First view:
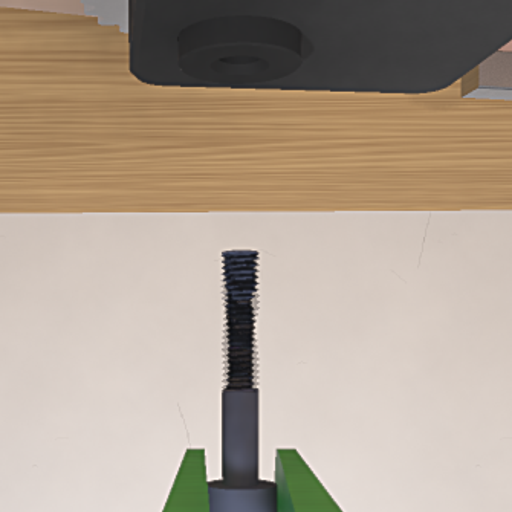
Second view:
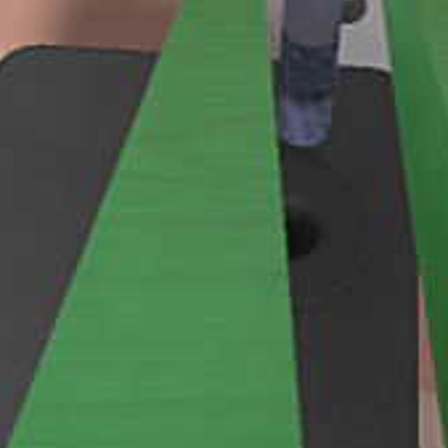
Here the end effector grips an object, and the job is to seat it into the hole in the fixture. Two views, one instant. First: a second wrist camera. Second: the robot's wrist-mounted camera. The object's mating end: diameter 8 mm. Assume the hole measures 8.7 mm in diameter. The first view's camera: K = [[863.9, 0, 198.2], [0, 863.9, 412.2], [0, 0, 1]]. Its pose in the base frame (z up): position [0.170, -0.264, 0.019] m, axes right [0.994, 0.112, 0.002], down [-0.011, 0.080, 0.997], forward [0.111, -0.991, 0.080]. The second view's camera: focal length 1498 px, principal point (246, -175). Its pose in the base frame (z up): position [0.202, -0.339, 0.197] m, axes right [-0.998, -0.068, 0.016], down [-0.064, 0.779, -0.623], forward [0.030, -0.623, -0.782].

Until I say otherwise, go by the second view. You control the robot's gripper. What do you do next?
It's lined up and straight, so slide it straight in.

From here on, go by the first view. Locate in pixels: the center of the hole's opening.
(239, 65)

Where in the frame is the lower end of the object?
(240, 251)

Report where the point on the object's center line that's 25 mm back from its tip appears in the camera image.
(240, 374)

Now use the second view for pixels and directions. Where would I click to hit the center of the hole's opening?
(293, 228)

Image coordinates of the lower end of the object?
(302, 122)

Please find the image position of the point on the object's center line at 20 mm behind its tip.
(309, 53)

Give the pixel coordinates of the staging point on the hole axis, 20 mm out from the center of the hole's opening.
(298, 174)

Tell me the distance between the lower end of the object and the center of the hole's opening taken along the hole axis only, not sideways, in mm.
36.9

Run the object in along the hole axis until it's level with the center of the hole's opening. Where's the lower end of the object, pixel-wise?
(292, 227)

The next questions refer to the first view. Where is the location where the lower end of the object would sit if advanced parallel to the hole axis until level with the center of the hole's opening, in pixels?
(240, 66)
